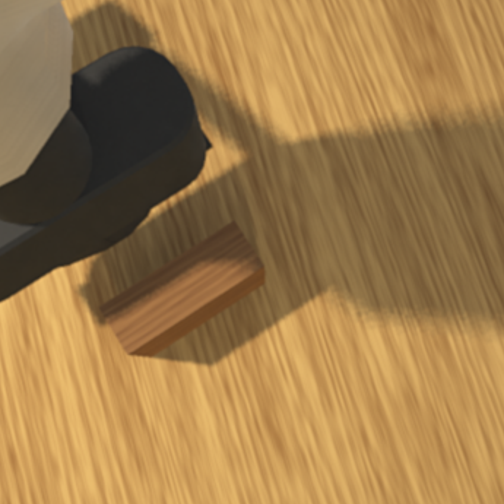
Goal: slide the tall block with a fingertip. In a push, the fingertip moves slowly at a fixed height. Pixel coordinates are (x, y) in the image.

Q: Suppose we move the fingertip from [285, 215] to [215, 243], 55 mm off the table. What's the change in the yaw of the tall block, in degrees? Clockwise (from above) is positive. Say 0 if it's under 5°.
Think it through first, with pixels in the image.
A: In the image, it goes mostly left.
The center of mass is at [189, 294]. Projected to the push's height, it's at [183, 287].
The push's line passes above the center of mass.
Pushing left, above the center of mass, turns it counterclockwise.
Answer: -7
